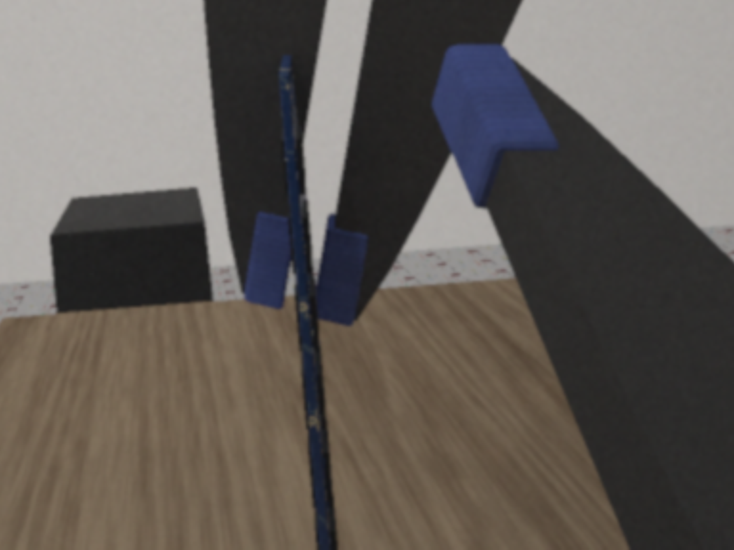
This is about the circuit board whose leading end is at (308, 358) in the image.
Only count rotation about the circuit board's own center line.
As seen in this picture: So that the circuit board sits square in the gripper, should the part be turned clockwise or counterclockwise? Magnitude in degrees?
Clockwise, 14°
